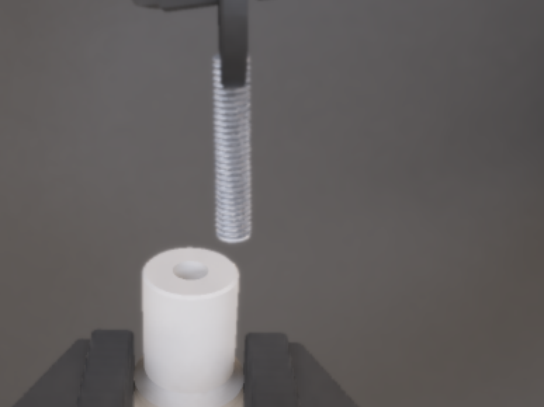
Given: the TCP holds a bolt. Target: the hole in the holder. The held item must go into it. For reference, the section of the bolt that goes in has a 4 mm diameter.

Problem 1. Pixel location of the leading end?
(233, 234)

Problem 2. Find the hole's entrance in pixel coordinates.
(190, 270)

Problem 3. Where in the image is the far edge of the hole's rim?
(191, 261)

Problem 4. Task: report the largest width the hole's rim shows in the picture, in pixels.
36 px

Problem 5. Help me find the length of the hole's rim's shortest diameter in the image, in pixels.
19 px

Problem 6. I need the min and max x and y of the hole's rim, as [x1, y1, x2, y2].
[172, 261, 208, 280]

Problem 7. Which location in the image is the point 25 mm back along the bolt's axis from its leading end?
(231, 10)

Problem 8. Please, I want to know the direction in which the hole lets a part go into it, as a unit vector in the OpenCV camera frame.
[-0.01, 0.91, 0.41]

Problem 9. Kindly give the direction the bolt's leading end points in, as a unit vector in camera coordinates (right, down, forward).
[0.04, 0.91, 0.41]

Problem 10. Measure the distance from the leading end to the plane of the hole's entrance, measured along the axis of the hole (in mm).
11.0 mm

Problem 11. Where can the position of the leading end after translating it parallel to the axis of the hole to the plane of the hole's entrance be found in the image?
(229, 315)

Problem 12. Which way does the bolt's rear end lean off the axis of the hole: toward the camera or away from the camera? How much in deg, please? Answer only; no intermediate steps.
0 degrees

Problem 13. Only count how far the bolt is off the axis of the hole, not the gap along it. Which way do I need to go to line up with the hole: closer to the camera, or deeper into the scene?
Deeper into the scene.

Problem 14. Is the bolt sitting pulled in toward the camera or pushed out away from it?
Pulled in toward the camera, 9.9 mm.

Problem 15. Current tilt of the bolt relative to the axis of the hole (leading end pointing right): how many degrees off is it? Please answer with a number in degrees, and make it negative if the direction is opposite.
3

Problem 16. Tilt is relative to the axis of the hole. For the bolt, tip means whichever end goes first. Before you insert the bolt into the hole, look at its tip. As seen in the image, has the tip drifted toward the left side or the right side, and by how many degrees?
The right side, 3 degrees

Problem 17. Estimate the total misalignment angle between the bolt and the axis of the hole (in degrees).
3 degrees

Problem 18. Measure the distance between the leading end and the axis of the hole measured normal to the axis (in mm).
11.1 mm
